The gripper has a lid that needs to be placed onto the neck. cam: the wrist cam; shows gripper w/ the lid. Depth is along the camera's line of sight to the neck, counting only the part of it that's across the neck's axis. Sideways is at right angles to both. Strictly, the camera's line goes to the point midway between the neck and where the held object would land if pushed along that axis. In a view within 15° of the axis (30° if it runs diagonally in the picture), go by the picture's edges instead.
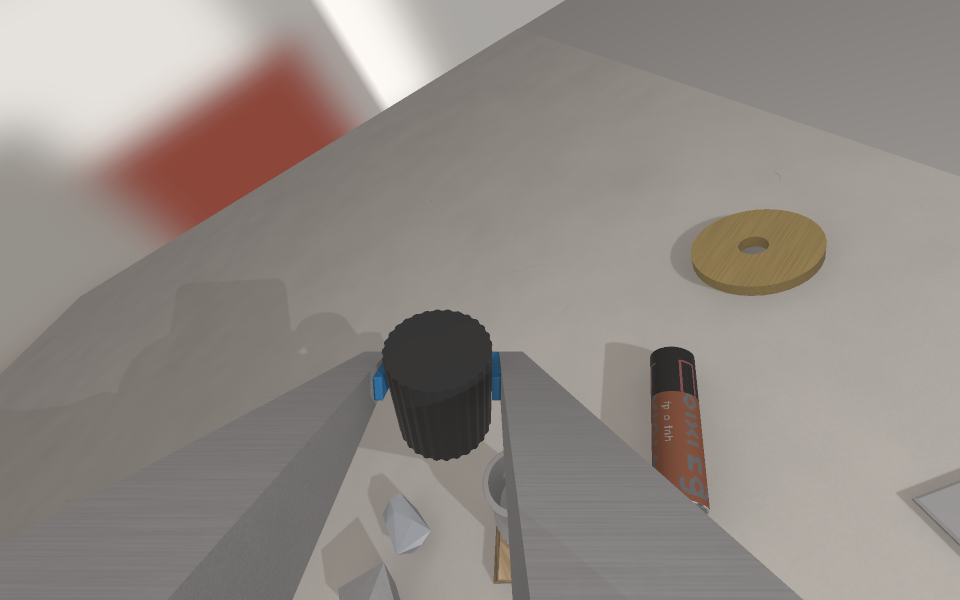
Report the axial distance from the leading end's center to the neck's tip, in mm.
15 mm
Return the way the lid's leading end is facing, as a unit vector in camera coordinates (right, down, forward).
[0.00, 0.75, 0.66]
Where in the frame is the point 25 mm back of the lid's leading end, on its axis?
(438, 351)
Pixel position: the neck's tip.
(515, 480)
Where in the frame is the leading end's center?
(445, 417)
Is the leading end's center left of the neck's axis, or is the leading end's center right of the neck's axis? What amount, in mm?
Left, 7 mm
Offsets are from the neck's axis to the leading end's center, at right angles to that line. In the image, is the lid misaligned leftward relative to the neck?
Yes
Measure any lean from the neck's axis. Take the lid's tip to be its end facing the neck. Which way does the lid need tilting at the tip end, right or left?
Right
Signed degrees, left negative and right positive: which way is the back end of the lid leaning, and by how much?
+13.8°
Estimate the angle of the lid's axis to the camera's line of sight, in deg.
32.6°
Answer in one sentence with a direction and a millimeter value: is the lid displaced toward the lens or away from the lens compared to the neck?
It is displaced 17 mm away from the lens.
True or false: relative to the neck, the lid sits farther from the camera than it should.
True
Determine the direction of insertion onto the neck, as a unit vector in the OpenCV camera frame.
[0.25, 0.70, 0.66]
